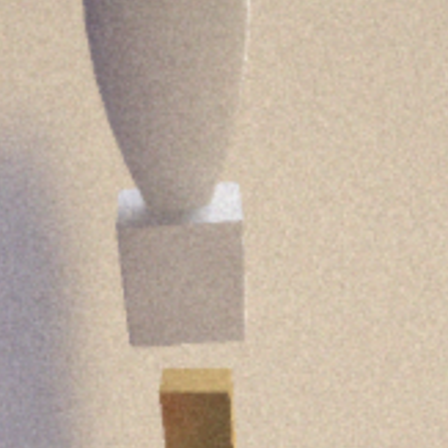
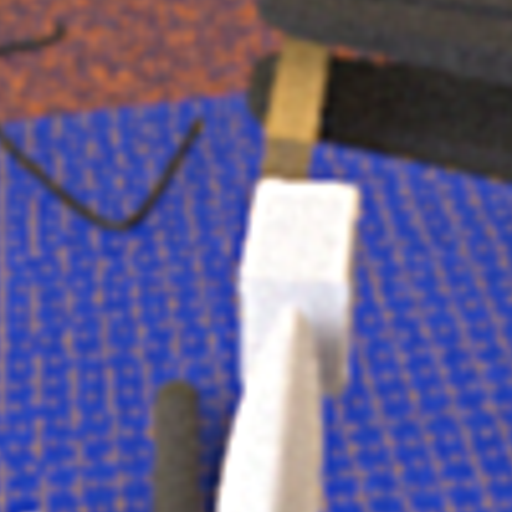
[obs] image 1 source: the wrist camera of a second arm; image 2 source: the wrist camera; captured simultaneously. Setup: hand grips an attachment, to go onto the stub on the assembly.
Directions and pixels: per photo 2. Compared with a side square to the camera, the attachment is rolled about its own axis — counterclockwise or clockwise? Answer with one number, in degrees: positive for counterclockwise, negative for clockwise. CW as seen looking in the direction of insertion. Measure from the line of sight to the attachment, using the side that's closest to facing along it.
7

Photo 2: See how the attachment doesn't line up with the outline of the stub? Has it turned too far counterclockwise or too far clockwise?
counterclockwise

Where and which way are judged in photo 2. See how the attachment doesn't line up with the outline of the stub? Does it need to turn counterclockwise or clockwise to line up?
clockwise

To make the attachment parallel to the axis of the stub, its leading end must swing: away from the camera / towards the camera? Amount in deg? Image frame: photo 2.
0 degrees

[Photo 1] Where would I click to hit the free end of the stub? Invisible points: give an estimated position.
[195, 380]

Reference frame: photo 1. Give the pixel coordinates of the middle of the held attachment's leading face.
[188, 322]

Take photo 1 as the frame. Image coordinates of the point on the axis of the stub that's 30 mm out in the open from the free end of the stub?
[180, 183]

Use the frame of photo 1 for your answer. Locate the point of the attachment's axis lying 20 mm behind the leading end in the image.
[177, 181]

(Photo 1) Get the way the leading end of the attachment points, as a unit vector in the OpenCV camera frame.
[-0.01, 0.77, 0.64]

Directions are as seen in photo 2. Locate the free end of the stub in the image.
[284, 175]

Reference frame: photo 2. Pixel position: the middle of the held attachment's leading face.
[308, 240]

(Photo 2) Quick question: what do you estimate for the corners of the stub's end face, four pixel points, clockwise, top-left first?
[265, 134], [313, 141], [303, 214], [256, 207]

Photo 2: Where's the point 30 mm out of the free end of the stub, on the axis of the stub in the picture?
[256, 340]

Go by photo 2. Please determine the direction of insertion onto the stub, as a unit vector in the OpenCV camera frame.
[0.03, -0.64, 0.77]

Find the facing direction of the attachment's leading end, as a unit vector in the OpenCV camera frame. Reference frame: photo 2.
[0.03, -0.64, 0.77]

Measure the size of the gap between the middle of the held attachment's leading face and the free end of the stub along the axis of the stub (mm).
12.1

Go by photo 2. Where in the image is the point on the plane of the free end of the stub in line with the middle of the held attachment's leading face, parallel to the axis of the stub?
[317, 178]

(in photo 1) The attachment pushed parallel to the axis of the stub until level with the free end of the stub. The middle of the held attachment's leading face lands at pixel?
[194, 396]
